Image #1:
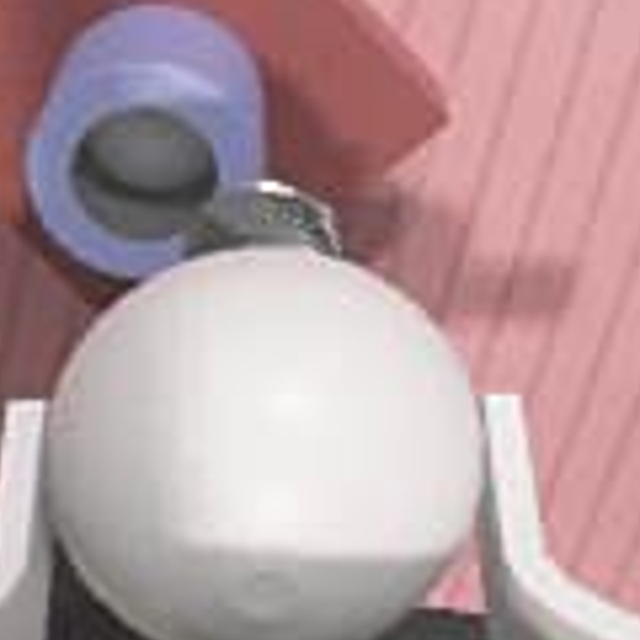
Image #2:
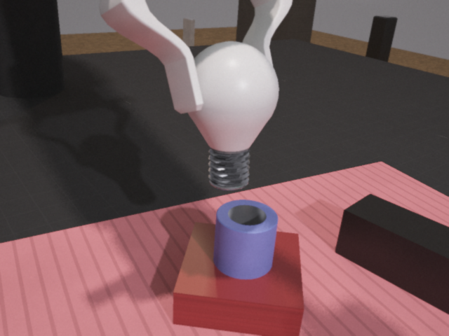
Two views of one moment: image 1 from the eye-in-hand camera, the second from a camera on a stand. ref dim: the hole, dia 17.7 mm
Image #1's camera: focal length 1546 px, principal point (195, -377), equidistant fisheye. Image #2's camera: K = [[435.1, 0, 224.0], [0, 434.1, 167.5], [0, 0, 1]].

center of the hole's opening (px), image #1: (144, 175)
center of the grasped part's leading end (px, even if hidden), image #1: (261, 247)
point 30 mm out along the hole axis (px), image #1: (121, 284)
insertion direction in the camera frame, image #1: [0.04, -0.03, 1.00]
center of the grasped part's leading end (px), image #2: (228, 182)
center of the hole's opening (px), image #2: (247, 214)
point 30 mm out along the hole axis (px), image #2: (253, 155)
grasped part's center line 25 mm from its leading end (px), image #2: (229, 124)
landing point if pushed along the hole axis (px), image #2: (225, 225)
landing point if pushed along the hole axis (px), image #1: (261, 173)

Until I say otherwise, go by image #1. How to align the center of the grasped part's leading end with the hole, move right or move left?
left

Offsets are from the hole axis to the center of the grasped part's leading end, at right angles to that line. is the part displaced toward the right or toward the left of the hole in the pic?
toward the right

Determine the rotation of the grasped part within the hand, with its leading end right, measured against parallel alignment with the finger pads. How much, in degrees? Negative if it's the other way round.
0

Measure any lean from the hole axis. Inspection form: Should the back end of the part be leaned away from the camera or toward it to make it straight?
The back end should be leaned 4° toward the camera.

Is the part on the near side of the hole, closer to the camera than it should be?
Yes

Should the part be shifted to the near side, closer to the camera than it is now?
No

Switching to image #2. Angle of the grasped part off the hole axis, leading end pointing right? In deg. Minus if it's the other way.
3

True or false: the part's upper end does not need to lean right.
false
